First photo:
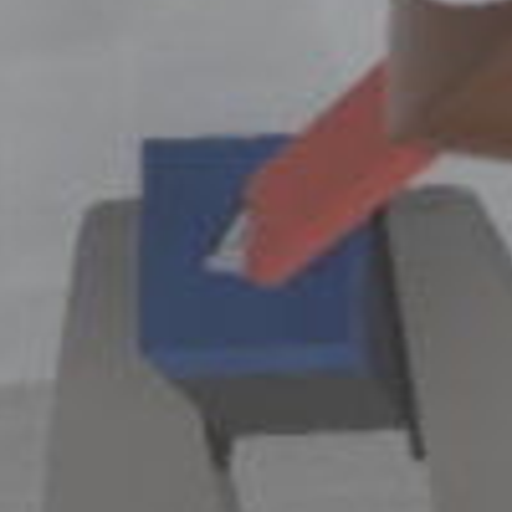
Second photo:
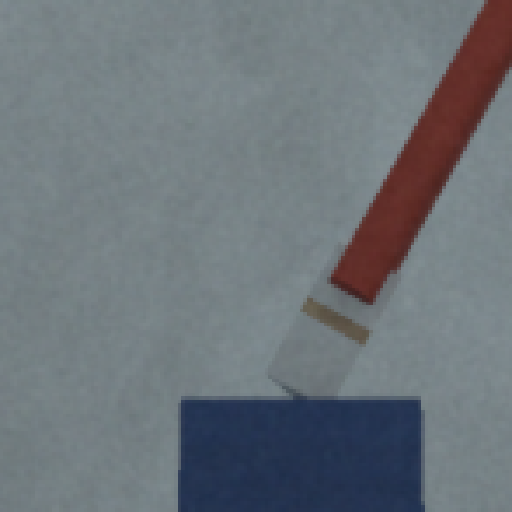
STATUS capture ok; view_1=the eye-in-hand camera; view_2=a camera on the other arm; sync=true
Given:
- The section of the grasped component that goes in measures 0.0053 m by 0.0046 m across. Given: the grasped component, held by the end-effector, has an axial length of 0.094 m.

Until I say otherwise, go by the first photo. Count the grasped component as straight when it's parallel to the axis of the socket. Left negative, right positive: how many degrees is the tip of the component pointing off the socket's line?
-29°

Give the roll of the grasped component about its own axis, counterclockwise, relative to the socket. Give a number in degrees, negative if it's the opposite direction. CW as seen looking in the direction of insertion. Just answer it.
-2

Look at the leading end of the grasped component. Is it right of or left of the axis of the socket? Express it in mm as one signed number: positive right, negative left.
-0.2

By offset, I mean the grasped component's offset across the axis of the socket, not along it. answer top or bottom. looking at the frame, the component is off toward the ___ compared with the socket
bottom
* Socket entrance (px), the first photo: (243, 240)
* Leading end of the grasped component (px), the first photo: (235, 254)
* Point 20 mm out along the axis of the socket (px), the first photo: (184, 163)
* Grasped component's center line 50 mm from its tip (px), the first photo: (476, 53)
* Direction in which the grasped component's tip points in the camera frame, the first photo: [-0.48, 0.19, 0.86]
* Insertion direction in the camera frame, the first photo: [0.01, 0.20, 0.98]
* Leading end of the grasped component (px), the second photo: (297, 395)
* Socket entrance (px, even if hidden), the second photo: (301, 417)
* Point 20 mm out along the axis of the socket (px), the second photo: (302, 150)
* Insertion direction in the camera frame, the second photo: [0.00, 0.94, -0.35]
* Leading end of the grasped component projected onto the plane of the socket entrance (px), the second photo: (297, 414)
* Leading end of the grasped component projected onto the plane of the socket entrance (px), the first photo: (239, 259)
